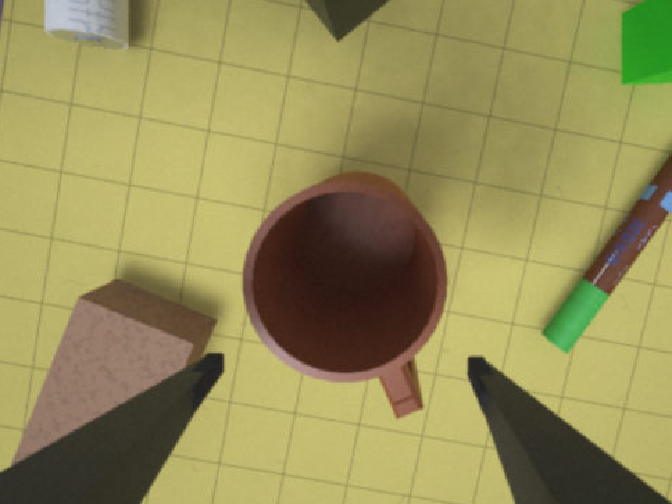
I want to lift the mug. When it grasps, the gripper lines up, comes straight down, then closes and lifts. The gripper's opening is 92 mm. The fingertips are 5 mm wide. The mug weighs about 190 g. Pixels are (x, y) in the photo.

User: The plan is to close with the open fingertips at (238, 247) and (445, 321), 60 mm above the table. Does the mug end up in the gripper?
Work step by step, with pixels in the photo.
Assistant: Way in: clear.
The fingers overlap it by 22 mm from their tips.
Width at the pads: 70 mm
Once gripped, the pads press on it about 10° from head-on.
Weight: about 190 g
Center of mass: (358, 260), 5 mm horizontally from the middle of where it's gripped
The pads can hold that.
Answer: Yes
